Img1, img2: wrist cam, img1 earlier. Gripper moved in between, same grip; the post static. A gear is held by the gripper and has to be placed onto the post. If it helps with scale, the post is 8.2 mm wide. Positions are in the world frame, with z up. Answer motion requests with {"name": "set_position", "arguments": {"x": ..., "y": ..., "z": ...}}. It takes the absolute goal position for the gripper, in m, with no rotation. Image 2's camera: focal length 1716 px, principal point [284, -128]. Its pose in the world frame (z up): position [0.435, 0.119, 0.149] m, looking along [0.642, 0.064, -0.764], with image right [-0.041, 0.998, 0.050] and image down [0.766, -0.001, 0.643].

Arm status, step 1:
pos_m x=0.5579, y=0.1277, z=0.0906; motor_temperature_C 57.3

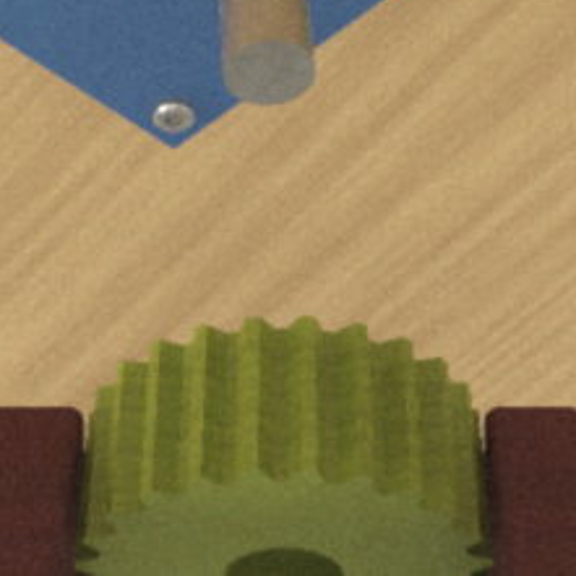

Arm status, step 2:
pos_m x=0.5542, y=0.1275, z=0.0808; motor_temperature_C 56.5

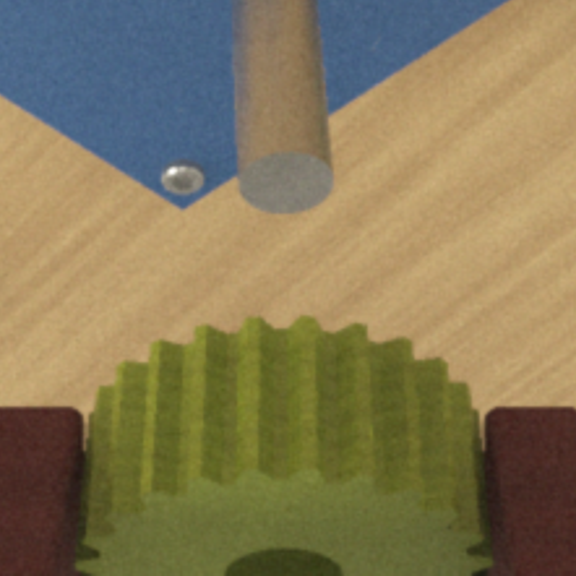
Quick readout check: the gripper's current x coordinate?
0.5542 m
